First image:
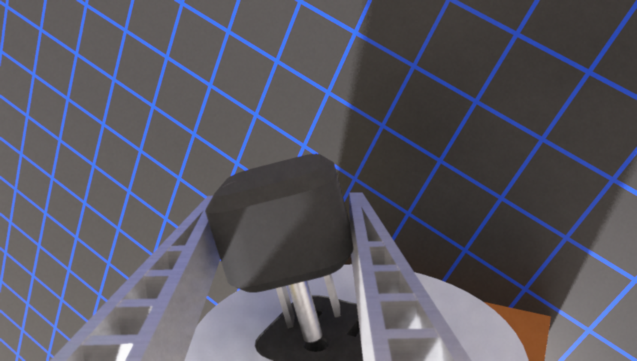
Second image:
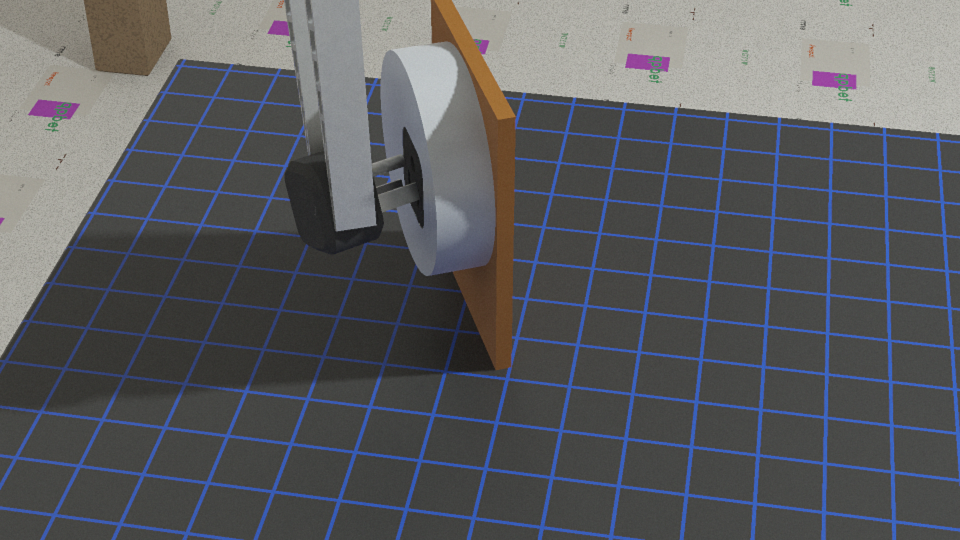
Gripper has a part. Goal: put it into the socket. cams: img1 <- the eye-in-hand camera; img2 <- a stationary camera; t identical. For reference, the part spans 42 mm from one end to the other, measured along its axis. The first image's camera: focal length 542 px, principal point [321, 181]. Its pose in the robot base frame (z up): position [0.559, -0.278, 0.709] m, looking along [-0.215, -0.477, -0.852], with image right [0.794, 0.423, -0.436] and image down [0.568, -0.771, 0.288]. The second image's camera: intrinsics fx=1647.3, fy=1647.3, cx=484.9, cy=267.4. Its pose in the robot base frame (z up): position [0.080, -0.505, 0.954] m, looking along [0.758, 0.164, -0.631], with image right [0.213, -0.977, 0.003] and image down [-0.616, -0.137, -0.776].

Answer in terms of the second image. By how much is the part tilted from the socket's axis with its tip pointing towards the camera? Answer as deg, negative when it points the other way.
-13
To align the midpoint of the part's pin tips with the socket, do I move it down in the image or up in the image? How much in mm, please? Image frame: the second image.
Down, 1 mm
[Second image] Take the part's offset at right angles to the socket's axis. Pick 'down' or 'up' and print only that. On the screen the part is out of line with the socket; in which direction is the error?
up
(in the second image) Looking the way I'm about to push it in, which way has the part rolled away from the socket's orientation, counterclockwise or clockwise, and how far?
Counterclockwise, 26°.
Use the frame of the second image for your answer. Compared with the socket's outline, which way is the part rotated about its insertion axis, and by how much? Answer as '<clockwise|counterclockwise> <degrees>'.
counterclockwise 26
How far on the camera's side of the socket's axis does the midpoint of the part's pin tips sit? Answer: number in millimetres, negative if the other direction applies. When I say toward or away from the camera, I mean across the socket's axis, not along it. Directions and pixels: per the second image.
3
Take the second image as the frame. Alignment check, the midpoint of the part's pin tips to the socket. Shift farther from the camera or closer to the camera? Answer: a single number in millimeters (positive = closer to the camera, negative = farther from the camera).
-3
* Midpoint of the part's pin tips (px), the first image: [314, 327]
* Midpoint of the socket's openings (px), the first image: [326, 331]
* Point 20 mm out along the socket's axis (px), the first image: [325, 262]
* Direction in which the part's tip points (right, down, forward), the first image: [0.25, 0.95, 0.21]
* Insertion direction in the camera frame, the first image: [0.01, 0.95, 0.32]
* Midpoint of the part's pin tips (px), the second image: [407, 175]
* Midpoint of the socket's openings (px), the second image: [413, 177]
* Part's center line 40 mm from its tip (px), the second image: [308, 208]
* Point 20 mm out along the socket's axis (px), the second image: [359, 186]
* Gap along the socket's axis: 3 mm
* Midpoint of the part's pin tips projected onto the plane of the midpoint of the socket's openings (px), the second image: [414, 174]
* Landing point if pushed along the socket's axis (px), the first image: [314, 335]
